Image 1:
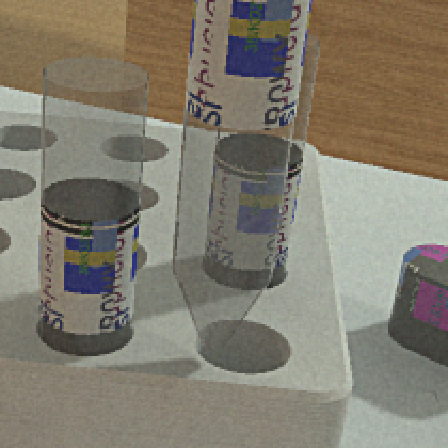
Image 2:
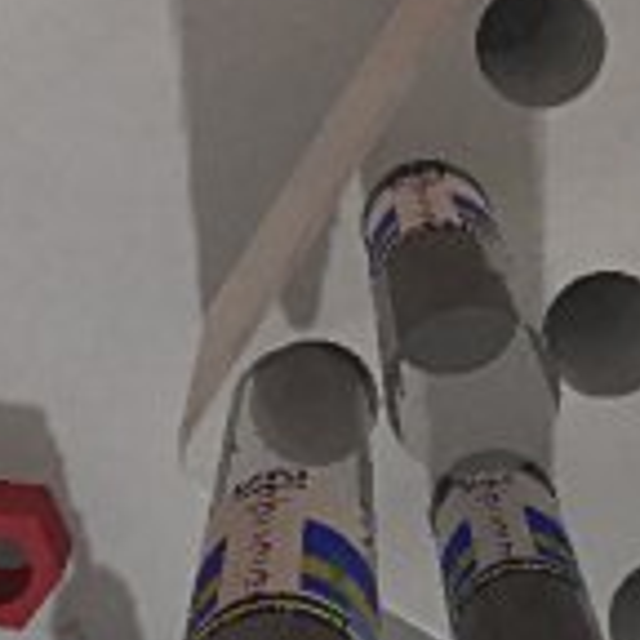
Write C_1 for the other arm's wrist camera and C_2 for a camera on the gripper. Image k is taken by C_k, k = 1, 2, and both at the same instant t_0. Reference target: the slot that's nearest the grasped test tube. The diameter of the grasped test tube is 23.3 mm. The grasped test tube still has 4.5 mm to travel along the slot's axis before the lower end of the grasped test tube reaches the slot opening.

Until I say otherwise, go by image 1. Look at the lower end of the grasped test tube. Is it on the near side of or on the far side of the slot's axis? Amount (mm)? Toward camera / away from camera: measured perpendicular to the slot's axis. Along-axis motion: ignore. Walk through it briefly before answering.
Image 1: tip at (213, 342), slot at (242, 345)
Image 2: tip at (303, 360), slot at (314, 403)
Let g be the gap along the axis, d the offset away from image 1's camera, and s the offset to the right in image 1
s ≈ -7.2 mm
In image 1 it looks -0.3 mm out along the axis: 0.84 g + 0.55 d + 0.01 s = -0.3
In image 2 it looks -1.9 mm across the axis (right is positive): 0.82 d - 0.57 s = -1.9
Solving: g = 4.5 mm, d = -7.3 mm
=> near side, 7.3 mm
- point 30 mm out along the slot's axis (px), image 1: (257, 239)
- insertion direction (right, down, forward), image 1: [-0.07, 0.86, 0.50]
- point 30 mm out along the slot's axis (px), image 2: (314, 492)
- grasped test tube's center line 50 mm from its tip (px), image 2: (292, 512)
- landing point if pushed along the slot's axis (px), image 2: (304, 349)
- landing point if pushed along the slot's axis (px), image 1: (211, 358)
